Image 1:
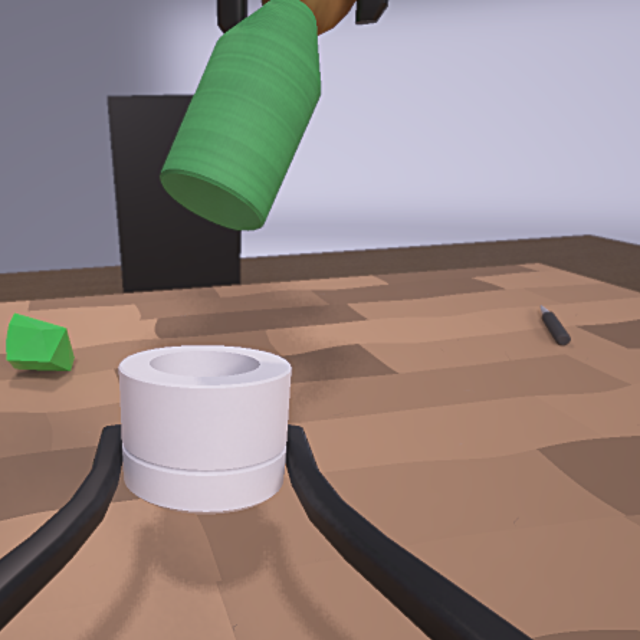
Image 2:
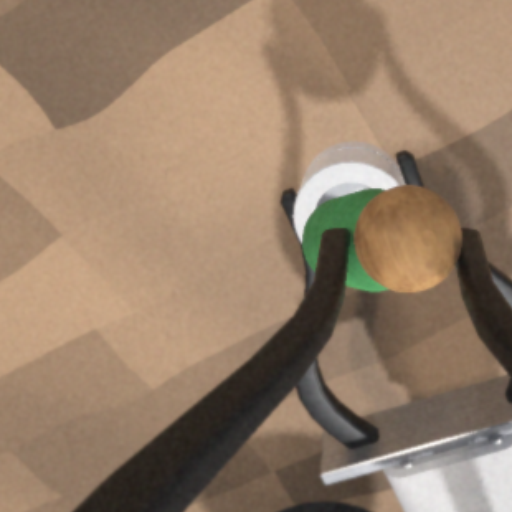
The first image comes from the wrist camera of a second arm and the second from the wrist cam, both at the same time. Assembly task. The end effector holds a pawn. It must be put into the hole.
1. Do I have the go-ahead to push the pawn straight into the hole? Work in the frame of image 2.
No. Tilt the pawn's rear end 15° left and 25° farther from the camera, pivoting on its leading end. Move the pawn 1.1 mm right and 4.7 mm farther from the camera. Then slide it straight in.
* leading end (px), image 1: (211, 204)
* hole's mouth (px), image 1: (204, 362)
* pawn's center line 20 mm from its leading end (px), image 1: (257, 97)
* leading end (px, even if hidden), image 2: (344, 240)
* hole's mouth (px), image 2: (351, 218)
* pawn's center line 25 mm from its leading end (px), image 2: (377, 239)
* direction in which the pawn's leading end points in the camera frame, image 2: [-0.31, 0.02, 0.95]
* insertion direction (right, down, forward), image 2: [-0.01, -0.37, 0.93]
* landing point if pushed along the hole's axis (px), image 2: (349, 201)
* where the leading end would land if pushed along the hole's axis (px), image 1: (209, 357)
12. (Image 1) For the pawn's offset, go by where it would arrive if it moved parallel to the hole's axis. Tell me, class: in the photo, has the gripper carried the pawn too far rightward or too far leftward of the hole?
It has carried it too far rightward.
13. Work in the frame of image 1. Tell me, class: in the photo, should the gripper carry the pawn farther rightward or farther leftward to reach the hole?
It should carry it farther leftward.
